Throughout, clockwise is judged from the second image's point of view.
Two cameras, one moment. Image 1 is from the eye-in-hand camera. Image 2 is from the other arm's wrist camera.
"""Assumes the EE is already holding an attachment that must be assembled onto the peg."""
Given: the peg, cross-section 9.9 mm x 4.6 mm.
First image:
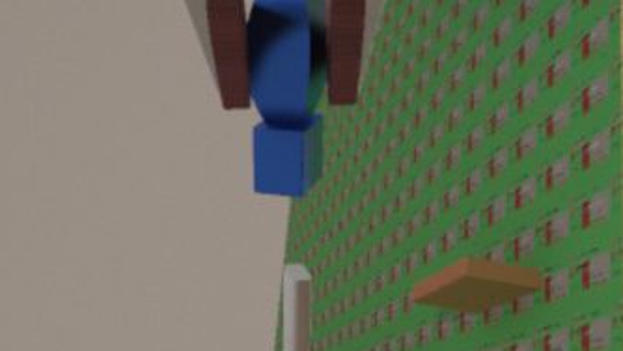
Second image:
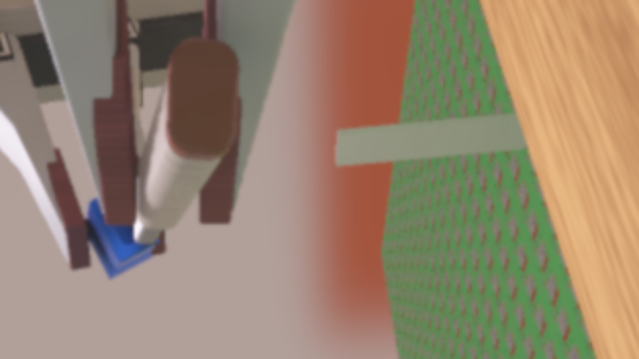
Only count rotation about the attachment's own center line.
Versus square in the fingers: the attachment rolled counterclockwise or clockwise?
Counterclockwise

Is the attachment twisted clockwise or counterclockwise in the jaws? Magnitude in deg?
16.9° counterclockwise

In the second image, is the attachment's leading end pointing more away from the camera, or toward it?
Toward
